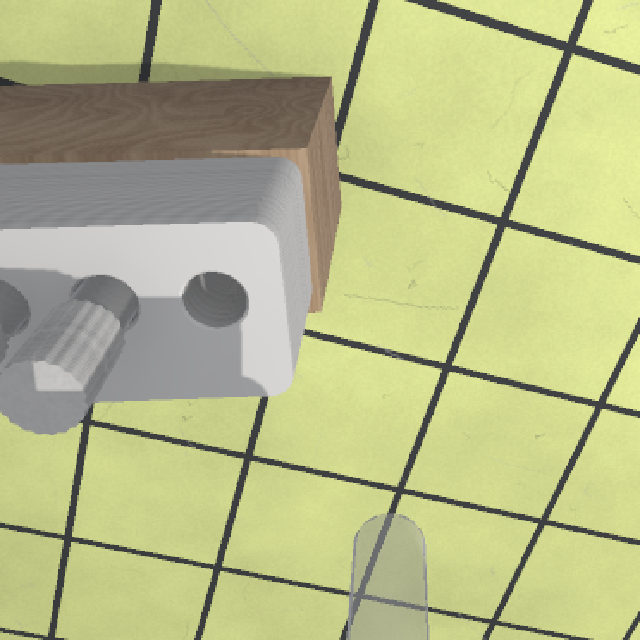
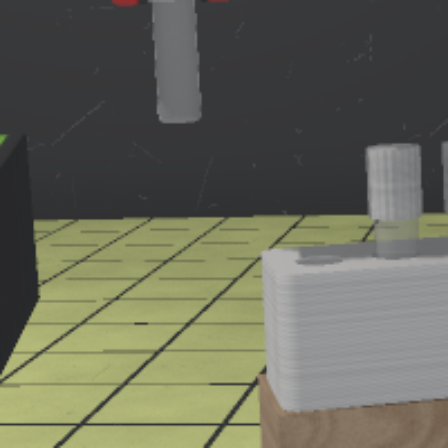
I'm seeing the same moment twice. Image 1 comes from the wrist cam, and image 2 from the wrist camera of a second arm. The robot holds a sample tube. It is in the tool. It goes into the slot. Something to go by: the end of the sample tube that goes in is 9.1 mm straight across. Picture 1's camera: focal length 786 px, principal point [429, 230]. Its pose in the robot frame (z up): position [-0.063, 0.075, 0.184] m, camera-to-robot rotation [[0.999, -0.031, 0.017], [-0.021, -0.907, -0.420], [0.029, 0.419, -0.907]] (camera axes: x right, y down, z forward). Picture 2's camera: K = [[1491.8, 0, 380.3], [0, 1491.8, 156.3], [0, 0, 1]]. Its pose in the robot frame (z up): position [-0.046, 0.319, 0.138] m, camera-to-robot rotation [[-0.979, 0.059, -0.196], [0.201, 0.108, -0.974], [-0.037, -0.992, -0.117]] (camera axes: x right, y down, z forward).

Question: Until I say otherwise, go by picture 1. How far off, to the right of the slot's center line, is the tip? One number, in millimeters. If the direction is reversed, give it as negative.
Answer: 30.0
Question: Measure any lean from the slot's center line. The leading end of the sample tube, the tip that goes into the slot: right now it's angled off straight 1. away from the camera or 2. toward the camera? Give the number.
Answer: 1
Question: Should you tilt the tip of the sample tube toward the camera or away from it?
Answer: toward
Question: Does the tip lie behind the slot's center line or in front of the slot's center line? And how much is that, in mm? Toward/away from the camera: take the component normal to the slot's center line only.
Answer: behind, 11.8 mm
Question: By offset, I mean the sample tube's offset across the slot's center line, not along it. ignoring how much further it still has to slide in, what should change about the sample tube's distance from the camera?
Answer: make it closer
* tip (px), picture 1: [389, 538]
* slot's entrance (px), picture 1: [214, 301]
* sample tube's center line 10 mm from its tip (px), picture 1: [388, 601]
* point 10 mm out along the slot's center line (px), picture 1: [198, 337]
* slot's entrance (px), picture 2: [319, 260]
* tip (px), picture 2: [180, 120]
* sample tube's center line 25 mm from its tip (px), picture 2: [173, 3]
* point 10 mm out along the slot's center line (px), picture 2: [317, 213]
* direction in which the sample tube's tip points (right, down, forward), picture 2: [0.03, 0.98, 0.18]
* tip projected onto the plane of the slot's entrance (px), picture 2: [187, 253]
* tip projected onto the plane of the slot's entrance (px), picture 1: [392, 398]
